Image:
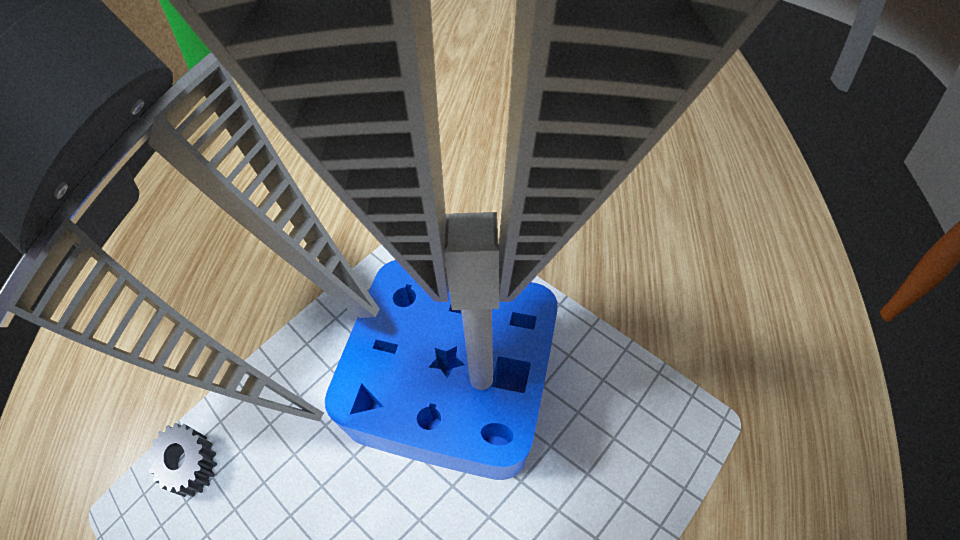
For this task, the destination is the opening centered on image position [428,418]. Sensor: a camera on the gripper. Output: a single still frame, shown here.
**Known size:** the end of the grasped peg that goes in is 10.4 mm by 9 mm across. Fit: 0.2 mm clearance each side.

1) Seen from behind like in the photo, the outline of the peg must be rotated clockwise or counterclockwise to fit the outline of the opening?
clockwise

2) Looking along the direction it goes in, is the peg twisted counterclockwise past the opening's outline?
Yes.

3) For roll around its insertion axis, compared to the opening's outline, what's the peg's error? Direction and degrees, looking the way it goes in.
Counterclockwise 14.1°

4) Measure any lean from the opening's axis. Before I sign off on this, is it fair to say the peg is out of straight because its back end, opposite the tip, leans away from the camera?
Yes

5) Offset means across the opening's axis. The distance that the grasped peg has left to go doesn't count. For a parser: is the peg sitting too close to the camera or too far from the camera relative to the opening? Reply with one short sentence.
It is too far from the camera.

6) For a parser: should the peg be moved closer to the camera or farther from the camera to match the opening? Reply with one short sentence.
It should be moved closer to the camera.

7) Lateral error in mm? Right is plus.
22.8 mm
